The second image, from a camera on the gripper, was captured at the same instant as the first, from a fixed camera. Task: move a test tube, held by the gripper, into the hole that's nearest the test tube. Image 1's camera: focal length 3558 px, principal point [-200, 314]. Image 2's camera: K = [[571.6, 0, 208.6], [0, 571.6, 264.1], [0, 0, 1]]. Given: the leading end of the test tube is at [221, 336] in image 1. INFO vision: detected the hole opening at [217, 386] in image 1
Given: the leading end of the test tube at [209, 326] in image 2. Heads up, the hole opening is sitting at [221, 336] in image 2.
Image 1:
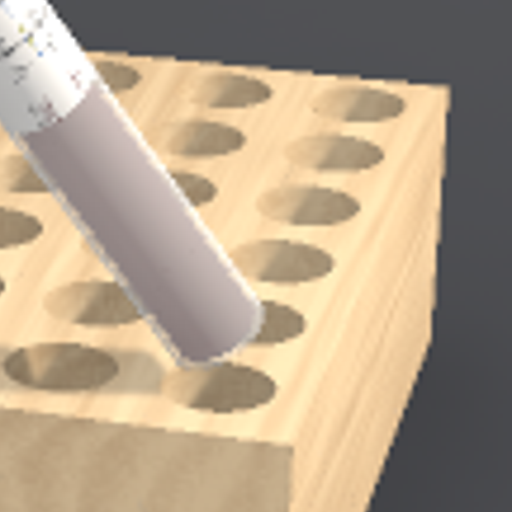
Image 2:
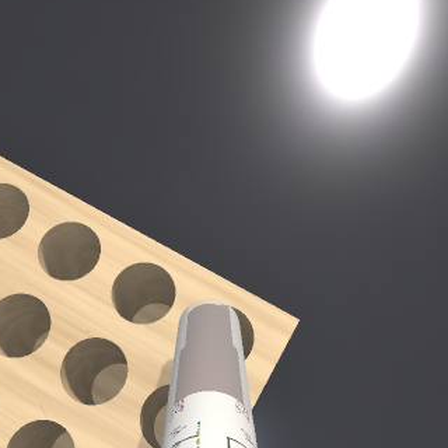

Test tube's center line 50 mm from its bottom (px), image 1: [81, 143]
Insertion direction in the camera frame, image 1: [0.01, 0.91, 0.42]
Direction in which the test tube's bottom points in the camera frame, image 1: [0.56, 0.70, 0.44]
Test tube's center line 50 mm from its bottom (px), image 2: [209, 405]
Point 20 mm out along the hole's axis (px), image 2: [223, 323]
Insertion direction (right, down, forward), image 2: [-0.01, 0.32, 0.95]
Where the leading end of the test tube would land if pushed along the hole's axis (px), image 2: [208, 331]
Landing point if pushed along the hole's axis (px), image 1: [219, 376]

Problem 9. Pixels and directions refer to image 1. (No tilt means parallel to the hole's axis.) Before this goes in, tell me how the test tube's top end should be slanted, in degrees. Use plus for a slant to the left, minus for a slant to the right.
-32°

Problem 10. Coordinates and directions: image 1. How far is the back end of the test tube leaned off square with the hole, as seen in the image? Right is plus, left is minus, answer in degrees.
-32°

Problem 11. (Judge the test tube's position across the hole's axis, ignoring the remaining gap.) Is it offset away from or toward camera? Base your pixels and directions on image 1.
Away

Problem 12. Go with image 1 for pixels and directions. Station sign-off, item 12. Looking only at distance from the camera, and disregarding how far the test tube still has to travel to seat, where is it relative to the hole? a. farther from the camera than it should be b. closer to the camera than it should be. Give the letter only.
a

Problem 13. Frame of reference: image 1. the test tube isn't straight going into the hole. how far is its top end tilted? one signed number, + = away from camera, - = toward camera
-12°

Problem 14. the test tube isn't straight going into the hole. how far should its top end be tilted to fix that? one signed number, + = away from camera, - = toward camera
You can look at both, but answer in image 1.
+12°

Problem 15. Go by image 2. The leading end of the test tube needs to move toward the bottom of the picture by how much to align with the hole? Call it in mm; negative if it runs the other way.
1.7
